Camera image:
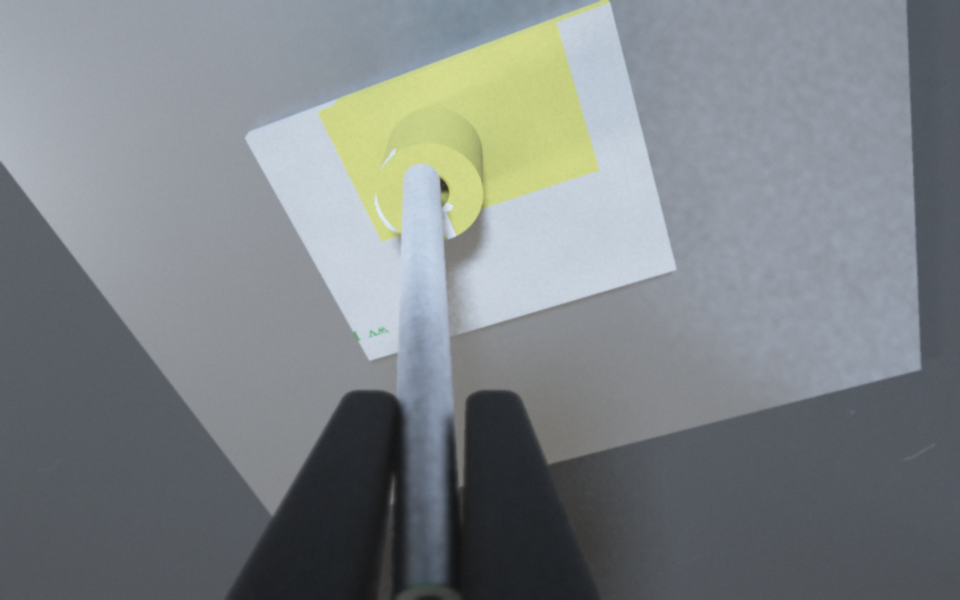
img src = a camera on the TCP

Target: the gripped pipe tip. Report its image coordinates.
[421, 180]
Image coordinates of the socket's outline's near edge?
[432, 176]
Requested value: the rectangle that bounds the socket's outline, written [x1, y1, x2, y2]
[409, 176, 449, 212]
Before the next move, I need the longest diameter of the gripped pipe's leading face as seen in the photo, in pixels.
36 px
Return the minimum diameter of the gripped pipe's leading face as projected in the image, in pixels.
33 px
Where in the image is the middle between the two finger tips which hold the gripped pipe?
[432, 411]
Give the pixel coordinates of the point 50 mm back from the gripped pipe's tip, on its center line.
[424, 350]
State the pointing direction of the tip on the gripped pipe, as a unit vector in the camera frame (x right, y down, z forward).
[-0.07, -0.57, 0.82]
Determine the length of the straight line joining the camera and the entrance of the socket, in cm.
15.1 cm
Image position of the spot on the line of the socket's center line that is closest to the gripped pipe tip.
[426, 219]
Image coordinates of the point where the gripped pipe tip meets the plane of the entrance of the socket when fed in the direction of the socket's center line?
[425, 157]
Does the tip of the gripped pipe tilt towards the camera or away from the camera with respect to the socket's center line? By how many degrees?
towards, 1 degree
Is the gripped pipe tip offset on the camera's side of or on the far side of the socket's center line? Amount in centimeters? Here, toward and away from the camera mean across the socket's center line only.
camera's side, 0.77 cm
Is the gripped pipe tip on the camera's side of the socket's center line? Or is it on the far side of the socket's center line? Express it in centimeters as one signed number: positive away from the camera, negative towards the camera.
-0.77
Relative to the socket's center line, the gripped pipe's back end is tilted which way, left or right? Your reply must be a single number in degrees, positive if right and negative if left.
4
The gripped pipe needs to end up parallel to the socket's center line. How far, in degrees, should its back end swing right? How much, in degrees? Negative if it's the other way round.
-4
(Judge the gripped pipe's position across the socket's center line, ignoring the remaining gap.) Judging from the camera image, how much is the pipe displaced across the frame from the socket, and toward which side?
1.9 mm toward the left
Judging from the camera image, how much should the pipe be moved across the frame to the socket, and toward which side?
1.9 mm toward the right
